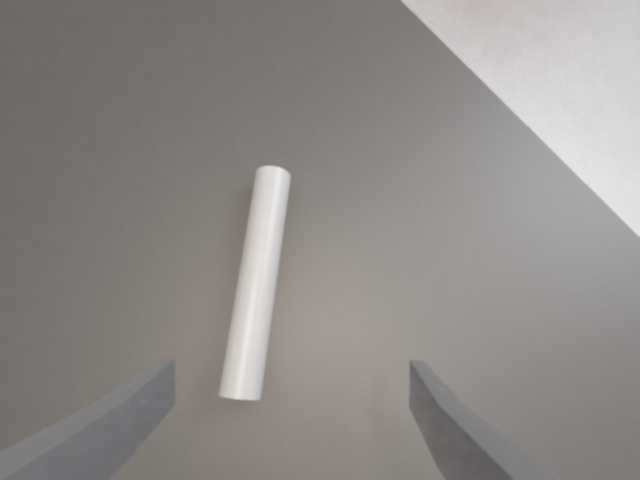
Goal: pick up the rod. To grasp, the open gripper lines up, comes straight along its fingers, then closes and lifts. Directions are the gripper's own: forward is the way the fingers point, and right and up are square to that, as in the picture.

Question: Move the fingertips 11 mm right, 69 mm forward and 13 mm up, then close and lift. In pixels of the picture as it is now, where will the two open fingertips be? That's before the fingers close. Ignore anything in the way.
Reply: [253, 299] and [402, 301]

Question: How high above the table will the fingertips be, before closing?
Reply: 9 mm

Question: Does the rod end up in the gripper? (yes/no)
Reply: no

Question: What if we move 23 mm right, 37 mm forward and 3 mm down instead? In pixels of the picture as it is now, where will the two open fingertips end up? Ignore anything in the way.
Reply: [267, 353] and [446, 355]

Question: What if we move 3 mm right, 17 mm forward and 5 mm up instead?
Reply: [201, 347] and [406, 349]

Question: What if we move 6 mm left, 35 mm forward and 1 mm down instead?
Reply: [194, 349] and [375, 351]
